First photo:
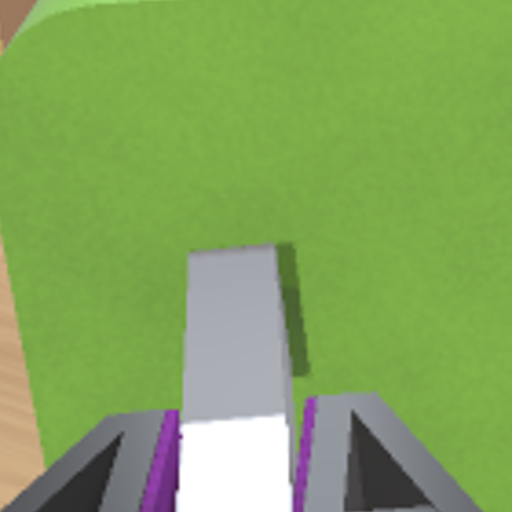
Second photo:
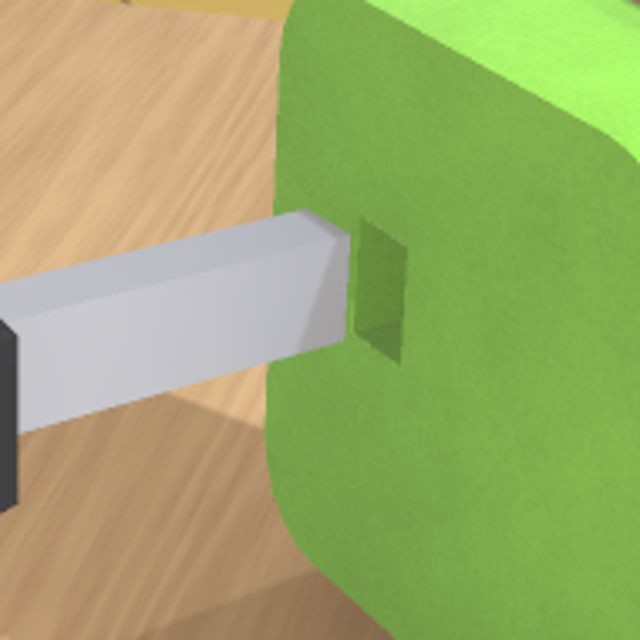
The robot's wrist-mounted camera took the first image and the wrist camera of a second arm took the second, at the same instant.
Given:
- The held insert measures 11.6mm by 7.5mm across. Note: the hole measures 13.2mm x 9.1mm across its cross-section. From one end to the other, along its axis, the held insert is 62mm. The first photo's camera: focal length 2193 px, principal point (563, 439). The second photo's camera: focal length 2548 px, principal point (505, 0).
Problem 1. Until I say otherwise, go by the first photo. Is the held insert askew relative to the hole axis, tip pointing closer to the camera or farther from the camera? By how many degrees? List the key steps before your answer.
Tip at (240, 308)
30 mm back along its center line: (243, 446)
If it were straight, that would be at (209, 454)
The difference has a component of 13.6 px closer to the camera
At about 11.76 px/mm, that's 13.6 / 11.76 = 1.2 mm
Its back end leans asin(1.2 / 30) = 2° that way, so its tip points farther from the camera
Answer: Farther, 2 deg
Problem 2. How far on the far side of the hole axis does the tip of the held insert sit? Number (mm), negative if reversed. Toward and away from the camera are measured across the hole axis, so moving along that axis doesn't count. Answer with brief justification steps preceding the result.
The first photo: tip at (240, 308), hole at (252, 315)
The second photo: tip at (325, 274), hole at (378, 291)
Let g be the gap along the axis, d the offset away from the first photo's camera, and s the offset to the right in the first photo
s ≈ -1.1 mm
In the first photo it looks -0.3 mm out along the axis: 0.38 g + 0.92 d + 0.01 s = -0.3
In the second photo it looks 4.9 mm out along the axis: 0.86 g + 0.37 d - 0.34 s = 4.9
Solving: g = 6.6 mm, d = -3.0 mm
Answer: -3.0
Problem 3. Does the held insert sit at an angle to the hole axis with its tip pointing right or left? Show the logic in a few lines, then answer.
Tip at (240, 308)
30 mm back along its center line: (243, 446)
If it were straight, that would be at (209, 454)
The difference has a component of 31.0 px right
At about 13.22 px/mm, that's 31.0 / 13.22 = 2.3 mm
Its back end leans asin(2.3 / 30) = 4° that way, so its tip points left
Answer: Left
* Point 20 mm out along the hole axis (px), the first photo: (234, 404)
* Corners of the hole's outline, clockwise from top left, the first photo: (192, 252), (292, 243), (309, 376), (212, 384)
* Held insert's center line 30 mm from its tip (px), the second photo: (65, 343)
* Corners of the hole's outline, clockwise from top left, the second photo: (358, 216), (406, 248), (399, 367), (352, 332)
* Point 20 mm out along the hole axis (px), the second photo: (206, 331)
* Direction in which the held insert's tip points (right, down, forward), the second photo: [0.76, -0.15, 0.63]
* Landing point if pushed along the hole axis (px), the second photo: (379, 262)
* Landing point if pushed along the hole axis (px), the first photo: (246, 282)
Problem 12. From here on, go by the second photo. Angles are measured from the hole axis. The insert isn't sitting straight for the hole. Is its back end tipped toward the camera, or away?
Toward
